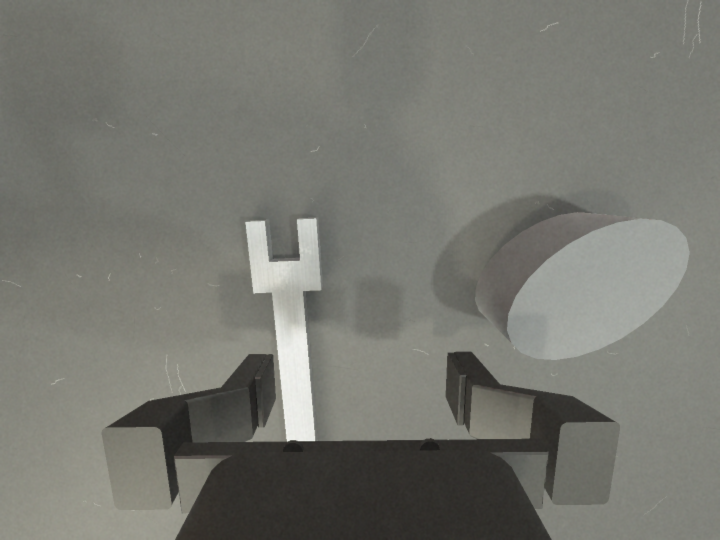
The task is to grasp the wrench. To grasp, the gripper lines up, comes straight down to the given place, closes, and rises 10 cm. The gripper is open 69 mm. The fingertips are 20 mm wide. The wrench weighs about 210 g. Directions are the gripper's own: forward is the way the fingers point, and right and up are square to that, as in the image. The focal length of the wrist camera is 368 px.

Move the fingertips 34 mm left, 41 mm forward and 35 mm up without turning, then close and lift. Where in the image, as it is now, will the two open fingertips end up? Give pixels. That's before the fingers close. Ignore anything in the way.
[219, 270] and [360, 269]

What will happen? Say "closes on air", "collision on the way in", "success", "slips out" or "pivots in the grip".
success

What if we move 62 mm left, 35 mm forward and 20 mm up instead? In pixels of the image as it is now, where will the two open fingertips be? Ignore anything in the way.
[161, 303] and [303, 301]

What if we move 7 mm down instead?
[275, 392] and [445, 390]
